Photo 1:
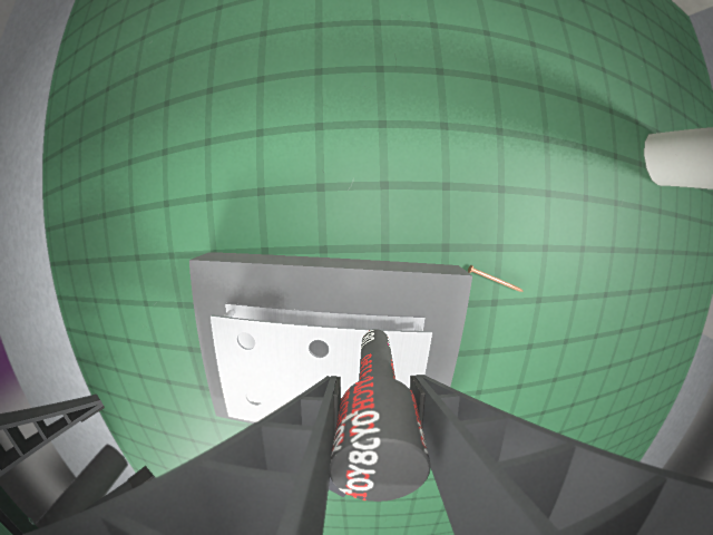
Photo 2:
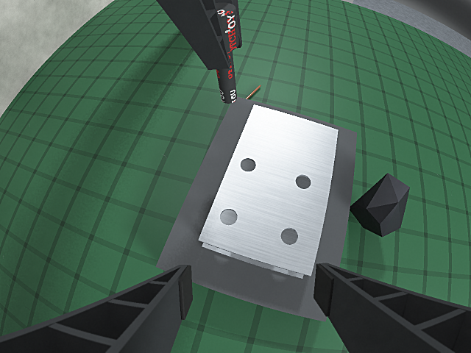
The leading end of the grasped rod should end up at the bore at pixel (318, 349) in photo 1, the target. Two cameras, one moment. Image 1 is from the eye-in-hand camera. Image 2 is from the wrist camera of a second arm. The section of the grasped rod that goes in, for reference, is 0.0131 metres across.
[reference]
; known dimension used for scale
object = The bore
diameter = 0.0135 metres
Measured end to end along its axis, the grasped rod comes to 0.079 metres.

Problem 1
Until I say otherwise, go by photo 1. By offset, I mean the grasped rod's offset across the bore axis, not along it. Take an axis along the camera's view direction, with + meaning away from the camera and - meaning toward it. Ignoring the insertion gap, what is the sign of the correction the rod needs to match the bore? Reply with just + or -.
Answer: +
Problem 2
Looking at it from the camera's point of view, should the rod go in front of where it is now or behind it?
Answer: behind
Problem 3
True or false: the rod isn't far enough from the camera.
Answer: True
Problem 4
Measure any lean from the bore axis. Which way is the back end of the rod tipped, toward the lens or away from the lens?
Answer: Toward the lens
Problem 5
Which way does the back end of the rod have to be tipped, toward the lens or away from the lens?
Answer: Away from the lens
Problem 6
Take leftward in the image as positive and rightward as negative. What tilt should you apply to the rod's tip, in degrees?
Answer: 2°
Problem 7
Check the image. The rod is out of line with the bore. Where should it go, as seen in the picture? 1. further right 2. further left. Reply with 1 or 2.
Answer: 2
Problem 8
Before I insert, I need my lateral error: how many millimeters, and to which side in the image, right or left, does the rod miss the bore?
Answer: 29.4 mm, right
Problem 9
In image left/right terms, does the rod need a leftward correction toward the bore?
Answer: Yes
